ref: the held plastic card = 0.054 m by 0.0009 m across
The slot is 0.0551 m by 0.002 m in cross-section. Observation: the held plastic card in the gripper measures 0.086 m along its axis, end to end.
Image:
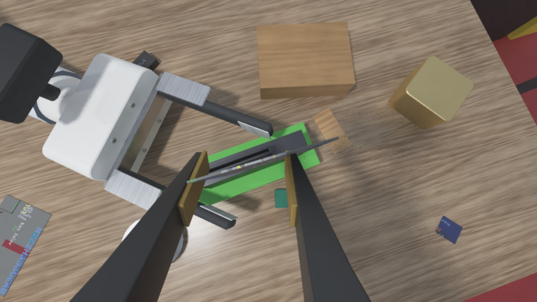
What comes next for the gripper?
Tilt the held plastic card's tail end 5° toward the top of the picture, pivoting on its tip. Turn it 4° counterclockwise, as seen from its tail end. Shift the held plastic card 20.6 mm left and 4.5 mm toward the top of the picture. Then slide it straight in.
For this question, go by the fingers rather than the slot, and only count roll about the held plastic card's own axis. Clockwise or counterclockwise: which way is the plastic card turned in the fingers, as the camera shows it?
counterclockwise
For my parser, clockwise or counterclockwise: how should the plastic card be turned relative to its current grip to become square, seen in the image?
clockwise
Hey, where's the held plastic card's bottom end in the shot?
(261, 164)
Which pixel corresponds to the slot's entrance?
(235, 161)
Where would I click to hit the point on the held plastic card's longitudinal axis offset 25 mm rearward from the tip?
(262, 163)
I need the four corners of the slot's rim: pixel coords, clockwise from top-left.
(202, 172), (267, 148), (268, 150), (203, 174)
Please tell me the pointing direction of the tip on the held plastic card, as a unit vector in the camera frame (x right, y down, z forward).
[-0.04, 0.08, 1.00]
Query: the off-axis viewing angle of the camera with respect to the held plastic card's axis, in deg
1°
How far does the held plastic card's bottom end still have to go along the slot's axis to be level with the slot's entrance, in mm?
Unclear when looking along the axis: roughly 9 to 29 mm. A side view would settle it.
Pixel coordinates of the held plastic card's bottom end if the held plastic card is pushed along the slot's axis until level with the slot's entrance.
(262, 167)
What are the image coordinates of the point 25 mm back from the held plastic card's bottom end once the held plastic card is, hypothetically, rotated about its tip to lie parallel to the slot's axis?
(261, 159)
